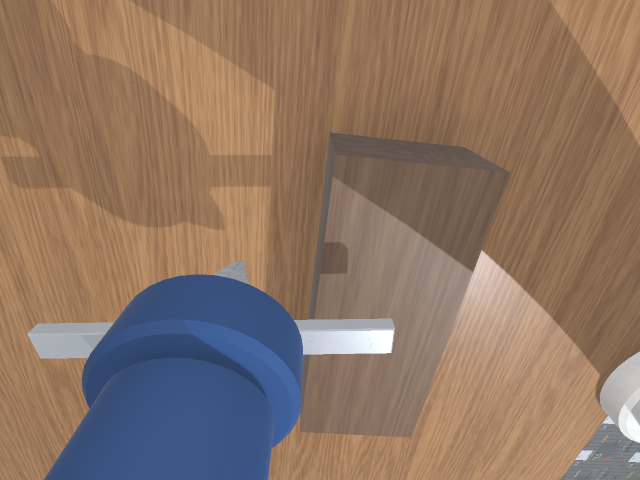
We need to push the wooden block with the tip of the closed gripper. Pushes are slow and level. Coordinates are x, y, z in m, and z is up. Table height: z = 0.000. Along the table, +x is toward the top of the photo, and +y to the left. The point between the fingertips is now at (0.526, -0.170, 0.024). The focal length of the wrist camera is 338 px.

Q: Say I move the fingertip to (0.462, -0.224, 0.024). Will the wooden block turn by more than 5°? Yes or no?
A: Yes
